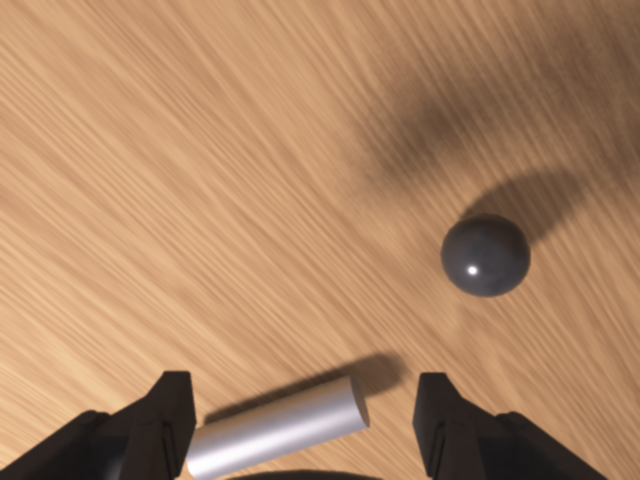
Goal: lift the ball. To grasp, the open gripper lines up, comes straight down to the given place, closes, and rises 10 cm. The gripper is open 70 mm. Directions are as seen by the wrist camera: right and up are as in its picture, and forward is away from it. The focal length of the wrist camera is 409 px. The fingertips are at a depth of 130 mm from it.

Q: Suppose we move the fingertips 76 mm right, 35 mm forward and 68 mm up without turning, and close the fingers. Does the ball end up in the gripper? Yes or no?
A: No

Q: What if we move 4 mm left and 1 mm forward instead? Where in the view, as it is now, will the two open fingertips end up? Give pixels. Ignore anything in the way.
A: (182, 396) and (401, 397)

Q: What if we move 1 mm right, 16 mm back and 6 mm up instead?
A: (178, 399) and (430, 400)
